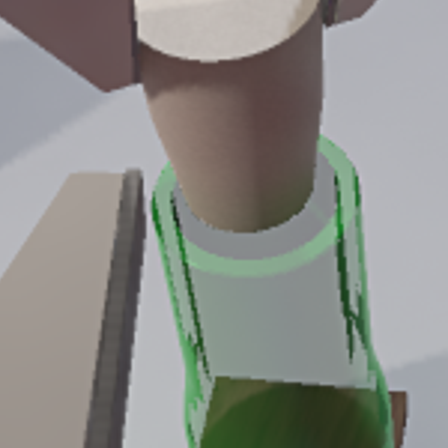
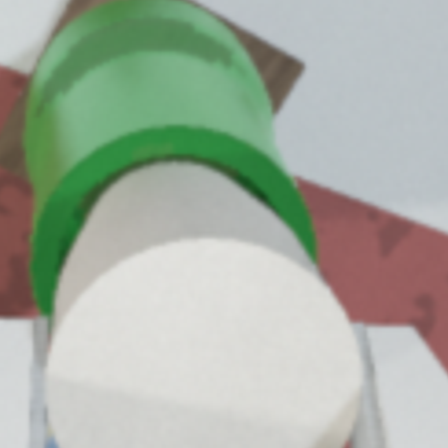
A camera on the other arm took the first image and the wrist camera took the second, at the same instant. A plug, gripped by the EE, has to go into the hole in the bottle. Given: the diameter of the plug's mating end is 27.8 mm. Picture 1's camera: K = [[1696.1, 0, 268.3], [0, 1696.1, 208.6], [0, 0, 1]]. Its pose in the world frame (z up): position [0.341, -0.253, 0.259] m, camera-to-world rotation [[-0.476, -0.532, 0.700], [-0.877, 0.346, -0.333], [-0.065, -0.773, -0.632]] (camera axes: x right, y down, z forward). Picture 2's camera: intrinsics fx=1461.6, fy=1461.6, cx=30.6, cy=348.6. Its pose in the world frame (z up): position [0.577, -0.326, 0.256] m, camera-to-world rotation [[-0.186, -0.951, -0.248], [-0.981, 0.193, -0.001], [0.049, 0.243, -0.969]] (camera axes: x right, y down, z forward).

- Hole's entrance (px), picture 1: (254, 195)
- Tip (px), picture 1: (249, 184)
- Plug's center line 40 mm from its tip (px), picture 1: (222, 1)
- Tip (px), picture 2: (172, 250)
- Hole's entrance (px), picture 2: (173, 267)
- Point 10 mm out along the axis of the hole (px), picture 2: (179, 295)
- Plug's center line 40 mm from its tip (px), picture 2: (201, 381)
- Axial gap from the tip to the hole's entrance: 0.0005 m
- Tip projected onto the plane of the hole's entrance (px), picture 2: (172, 249)
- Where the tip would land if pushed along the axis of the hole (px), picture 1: (249, 185)
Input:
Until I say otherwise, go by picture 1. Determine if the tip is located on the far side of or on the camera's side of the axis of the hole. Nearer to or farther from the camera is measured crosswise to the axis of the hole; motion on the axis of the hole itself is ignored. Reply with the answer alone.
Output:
Far side
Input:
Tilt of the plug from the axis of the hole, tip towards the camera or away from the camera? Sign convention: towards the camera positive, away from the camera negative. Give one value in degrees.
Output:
0.3
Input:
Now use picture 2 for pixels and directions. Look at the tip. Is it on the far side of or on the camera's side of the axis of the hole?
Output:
Camera's side
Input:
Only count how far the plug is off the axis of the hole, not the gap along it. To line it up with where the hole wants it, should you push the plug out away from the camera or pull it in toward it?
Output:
Push out
